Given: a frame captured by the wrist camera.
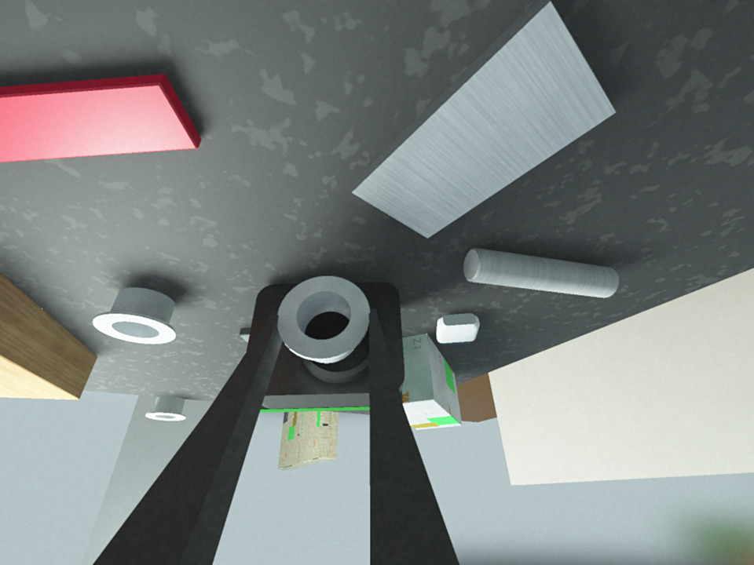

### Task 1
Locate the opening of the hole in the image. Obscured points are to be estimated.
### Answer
[339, 337]
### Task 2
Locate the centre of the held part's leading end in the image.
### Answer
[329, 333]
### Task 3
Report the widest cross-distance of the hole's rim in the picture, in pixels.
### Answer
71
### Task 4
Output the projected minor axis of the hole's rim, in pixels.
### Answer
65
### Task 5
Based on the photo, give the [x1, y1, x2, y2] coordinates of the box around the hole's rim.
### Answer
[303, 306, 374, 371]
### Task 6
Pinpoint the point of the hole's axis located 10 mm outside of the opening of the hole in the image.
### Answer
[337, 329]
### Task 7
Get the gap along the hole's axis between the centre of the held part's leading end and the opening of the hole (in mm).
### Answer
4
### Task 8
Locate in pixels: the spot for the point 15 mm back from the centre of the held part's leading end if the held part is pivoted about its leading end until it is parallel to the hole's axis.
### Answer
[325, 320]
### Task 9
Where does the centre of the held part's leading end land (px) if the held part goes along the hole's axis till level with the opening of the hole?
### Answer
[329, 335]
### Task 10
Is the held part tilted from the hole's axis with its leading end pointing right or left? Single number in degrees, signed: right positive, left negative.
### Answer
0
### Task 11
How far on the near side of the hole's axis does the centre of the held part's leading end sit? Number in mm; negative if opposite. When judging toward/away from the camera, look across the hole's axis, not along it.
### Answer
-2
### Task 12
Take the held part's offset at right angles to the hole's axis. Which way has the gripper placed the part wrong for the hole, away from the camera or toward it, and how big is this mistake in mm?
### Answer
Away from the camera, 2 mm.
